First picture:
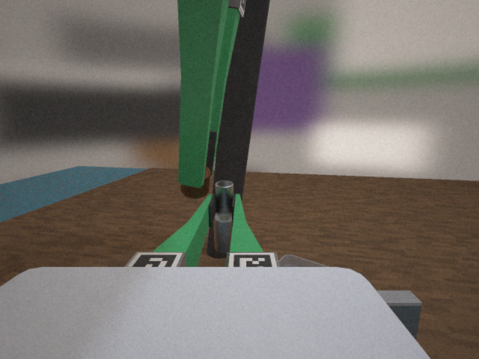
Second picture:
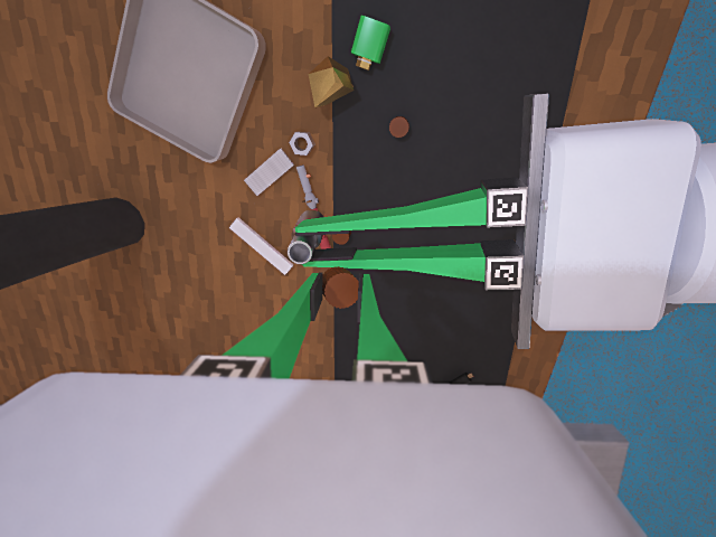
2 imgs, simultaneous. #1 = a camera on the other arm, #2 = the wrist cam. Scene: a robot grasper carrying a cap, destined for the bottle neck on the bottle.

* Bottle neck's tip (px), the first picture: [224, 183]
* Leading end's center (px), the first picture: [195, 189]
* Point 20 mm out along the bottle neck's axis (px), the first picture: [223, 155]
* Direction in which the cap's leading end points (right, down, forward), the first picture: [-0.15, 0.79, 0.60]
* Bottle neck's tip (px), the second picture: [299, 252]
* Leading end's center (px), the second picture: [336, 283]
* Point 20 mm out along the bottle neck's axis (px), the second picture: [292, 269]
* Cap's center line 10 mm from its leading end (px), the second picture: [341, 288]
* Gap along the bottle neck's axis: 2.8 mm
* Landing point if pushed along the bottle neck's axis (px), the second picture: [337, 280]
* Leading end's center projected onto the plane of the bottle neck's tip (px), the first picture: [195, 193]

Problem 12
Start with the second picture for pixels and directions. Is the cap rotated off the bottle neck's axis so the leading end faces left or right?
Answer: Left

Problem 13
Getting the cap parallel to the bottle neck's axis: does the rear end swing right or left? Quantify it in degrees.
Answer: 12 degrees left

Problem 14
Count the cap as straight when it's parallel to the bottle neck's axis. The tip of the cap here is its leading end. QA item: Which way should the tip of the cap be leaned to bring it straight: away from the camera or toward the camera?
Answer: The tip should be leaned 14° toward the camera.

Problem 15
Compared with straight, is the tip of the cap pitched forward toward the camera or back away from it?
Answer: The tip is pitched back away from the camera.

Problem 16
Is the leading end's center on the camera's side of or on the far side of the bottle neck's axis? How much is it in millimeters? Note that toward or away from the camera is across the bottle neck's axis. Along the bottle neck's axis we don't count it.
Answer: 9.4 mm to the far side

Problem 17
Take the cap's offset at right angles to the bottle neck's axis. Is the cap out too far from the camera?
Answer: Yes
